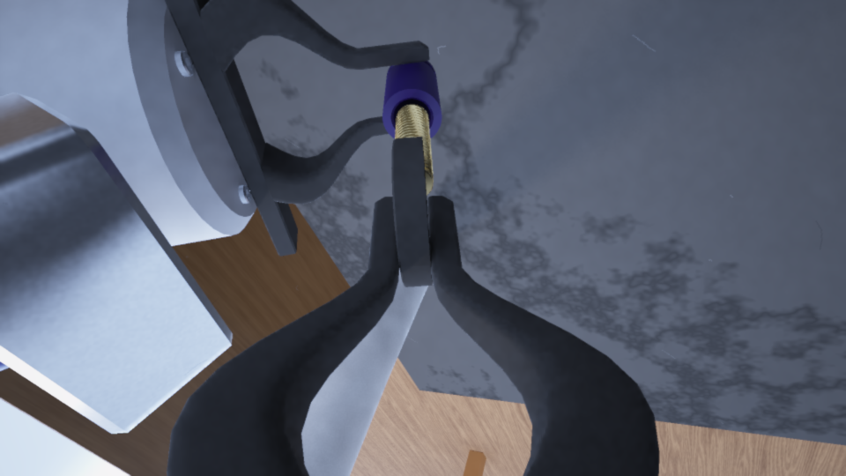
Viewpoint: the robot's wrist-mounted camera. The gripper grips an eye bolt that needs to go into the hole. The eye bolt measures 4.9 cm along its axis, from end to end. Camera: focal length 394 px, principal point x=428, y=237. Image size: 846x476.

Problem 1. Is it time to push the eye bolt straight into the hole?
Yes. It's lined up and straight, so slide it straight in.
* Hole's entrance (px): x=412, y=118
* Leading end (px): x=412, y=119
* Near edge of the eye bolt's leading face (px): x=412, y=104
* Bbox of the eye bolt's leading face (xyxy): [396, 104, 428, 133]
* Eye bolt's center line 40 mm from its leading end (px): x=414, y=228
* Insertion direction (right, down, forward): [-0.04, -0.68, 0.73]
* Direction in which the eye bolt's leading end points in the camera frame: [-0.04, -0.68, 0.73]
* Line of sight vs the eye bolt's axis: 26°
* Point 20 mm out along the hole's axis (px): x=413, y=162
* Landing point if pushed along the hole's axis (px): x=412, y=118
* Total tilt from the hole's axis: 0°
